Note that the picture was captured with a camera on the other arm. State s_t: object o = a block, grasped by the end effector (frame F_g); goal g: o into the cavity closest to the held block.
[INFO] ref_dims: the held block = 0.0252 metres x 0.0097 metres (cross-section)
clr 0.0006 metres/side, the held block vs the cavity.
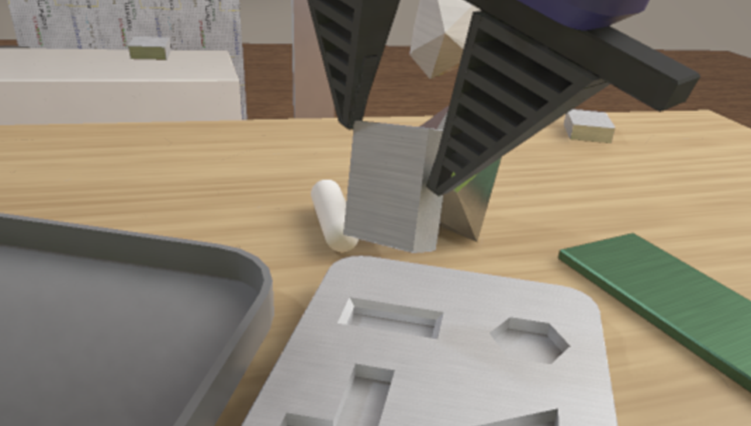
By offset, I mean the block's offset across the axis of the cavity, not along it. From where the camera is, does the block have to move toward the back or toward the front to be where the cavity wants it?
back
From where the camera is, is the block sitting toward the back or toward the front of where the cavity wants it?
front
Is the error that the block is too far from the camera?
No
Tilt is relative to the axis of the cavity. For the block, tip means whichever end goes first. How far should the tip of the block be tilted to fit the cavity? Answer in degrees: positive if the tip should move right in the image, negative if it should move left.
+2.6°
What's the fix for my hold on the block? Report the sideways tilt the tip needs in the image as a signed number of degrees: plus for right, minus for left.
2.6°
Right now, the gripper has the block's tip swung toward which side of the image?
Left
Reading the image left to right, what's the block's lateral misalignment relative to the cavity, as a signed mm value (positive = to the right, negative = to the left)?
-2.7 mm
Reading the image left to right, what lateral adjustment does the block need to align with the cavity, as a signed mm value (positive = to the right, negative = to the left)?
+2.7 mm
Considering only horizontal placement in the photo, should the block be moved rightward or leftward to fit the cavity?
It should be moved rightward.
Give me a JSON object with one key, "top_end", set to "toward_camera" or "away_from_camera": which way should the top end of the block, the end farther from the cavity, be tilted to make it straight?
{"top_end": "toward_camera"}
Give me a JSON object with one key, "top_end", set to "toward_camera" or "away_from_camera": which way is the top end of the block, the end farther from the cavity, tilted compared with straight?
{"top_end": "away_from_camera"}
